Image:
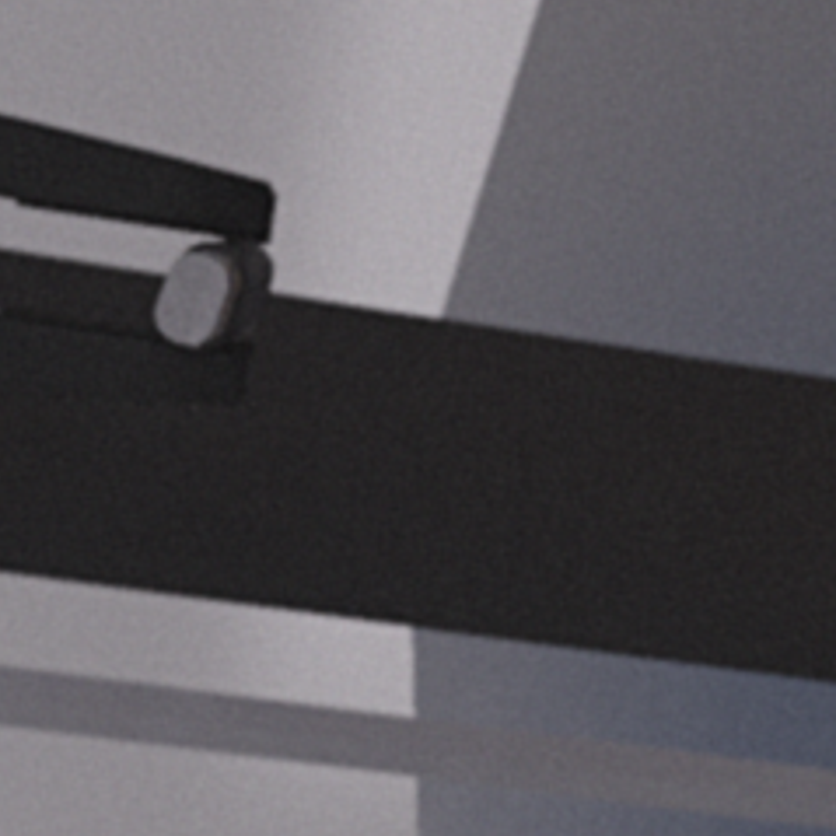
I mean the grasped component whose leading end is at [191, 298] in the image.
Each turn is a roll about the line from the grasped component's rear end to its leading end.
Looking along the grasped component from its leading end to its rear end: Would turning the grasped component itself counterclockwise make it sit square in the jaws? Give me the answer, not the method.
Yes

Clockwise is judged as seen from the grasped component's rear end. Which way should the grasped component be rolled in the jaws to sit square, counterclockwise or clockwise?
Clockwise

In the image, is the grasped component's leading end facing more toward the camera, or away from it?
Toward

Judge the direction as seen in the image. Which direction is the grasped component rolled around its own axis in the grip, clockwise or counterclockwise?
Clockwise
